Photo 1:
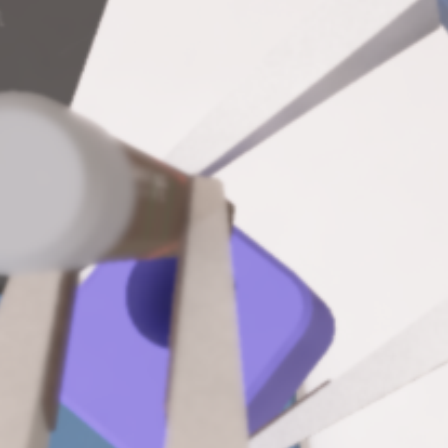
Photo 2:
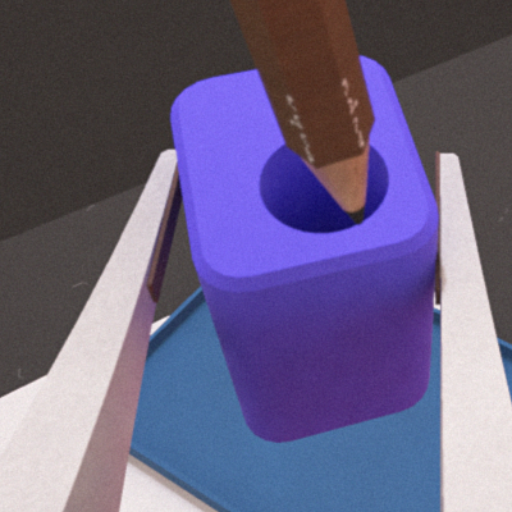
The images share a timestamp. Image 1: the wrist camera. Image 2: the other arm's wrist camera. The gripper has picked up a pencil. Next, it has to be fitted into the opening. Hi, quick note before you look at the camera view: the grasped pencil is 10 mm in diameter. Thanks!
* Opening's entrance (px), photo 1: (180, 294)
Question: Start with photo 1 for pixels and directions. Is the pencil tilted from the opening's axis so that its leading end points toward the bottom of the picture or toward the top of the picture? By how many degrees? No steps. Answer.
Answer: 7 degrees up
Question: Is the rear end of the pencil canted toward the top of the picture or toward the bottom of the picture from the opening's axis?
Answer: Down
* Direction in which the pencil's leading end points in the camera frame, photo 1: [0.00, 0.04, 1.00]
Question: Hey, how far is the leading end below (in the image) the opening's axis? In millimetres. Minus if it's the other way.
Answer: -10.5
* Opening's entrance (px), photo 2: (324, 180)
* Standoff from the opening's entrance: 5.6 mm
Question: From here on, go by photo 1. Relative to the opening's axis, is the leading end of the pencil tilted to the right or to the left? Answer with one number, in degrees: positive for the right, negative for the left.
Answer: -5
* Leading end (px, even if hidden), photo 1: (211, 220)
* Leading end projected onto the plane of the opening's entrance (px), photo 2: (360, 247)
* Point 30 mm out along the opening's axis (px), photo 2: (306, 8)
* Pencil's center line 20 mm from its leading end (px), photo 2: (324, 110)
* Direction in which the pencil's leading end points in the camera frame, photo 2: [0.12, 0.63, 0.77]
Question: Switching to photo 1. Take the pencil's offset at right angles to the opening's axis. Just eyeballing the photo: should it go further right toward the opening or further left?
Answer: It should go further left.
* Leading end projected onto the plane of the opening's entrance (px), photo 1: (217, 225)
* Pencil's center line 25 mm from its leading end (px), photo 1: (198, 218)
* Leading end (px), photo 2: (359, 221)
